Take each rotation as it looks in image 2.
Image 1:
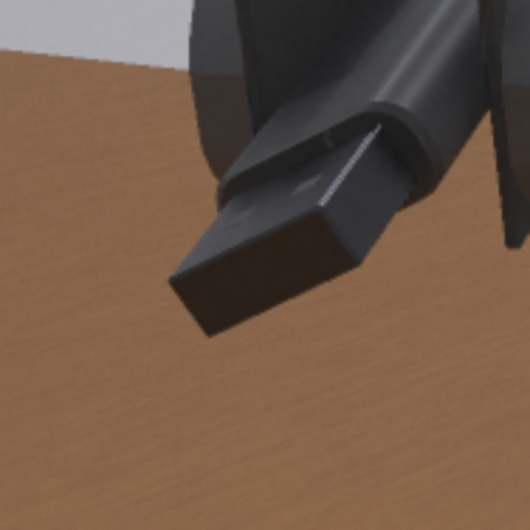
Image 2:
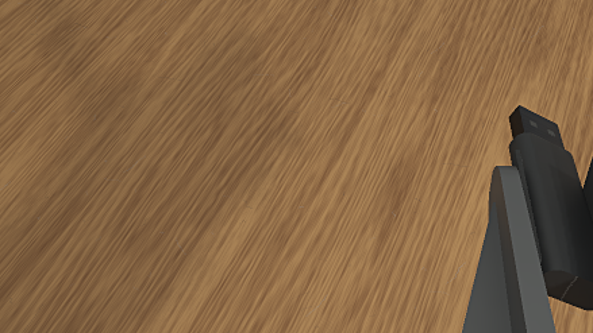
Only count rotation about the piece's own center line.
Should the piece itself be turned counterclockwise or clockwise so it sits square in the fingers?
counterclockwise

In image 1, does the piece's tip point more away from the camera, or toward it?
toward

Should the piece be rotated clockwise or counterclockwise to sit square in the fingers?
counterclockwise
